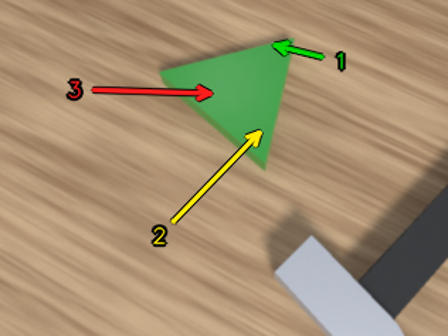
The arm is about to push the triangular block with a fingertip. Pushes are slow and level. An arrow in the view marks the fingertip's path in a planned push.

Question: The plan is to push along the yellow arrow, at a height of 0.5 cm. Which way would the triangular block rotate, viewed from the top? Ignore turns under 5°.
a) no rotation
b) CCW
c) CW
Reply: b
